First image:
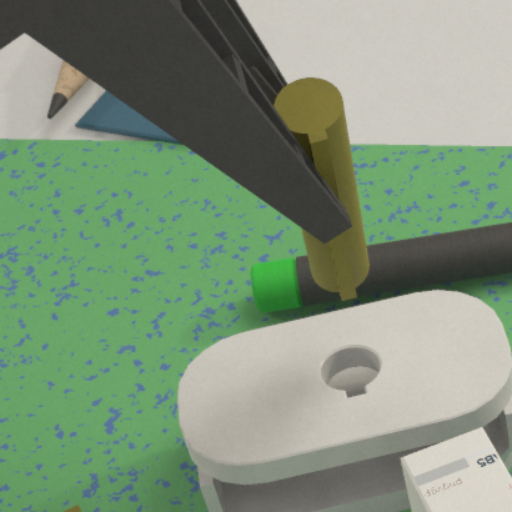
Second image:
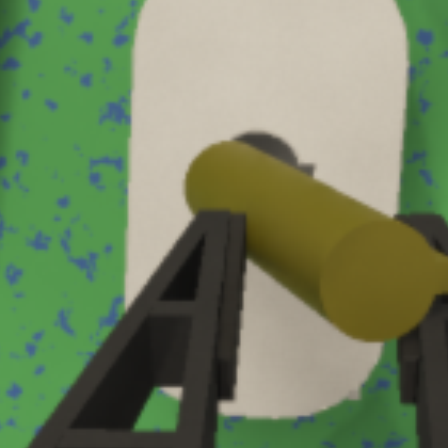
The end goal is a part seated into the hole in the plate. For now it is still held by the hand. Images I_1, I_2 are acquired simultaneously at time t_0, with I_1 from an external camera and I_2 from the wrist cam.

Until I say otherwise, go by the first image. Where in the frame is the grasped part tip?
(340, 267)
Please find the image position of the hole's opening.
(350, 367)
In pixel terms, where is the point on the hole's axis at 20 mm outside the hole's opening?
(334, 302)
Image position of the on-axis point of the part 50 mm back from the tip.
(313, 131)
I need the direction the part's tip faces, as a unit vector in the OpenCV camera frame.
[0.05, 0.49, 0.87]
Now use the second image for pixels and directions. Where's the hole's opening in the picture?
(257, 176)
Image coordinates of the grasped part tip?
(228, 186)
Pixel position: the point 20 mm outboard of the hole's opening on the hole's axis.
(251, 198)
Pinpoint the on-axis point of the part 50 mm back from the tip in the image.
(352, 264)
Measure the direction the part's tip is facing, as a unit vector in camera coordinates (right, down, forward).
[-0.32, -0.21, 0.92]
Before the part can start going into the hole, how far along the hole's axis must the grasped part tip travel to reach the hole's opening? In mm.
27.1 mm
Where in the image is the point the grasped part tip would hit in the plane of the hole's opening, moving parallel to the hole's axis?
(239, 157)
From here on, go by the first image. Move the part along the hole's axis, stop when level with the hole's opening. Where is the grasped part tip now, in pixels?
(360, 355)
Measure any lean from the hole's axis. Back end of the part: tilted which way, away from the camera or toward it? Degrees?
Toward the camera, 19°
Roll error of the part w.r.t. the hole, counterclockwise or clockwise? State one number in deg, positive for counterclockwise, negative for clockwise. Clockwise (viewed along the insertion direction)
3
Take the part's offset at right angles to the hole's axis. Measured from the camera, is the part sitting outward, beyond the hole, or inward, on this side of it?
Outward
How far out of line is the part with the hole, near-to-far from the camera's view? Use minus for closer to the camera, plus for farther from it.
+2.9 mm
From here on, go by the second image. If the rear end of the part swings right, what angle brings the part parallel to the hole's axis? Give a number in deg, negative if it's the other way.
-19
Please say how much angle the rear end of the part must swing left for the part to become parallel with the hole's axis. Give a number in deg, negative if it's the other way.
19
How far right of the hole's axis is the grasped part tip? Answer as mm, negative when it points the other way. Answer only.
-2.7
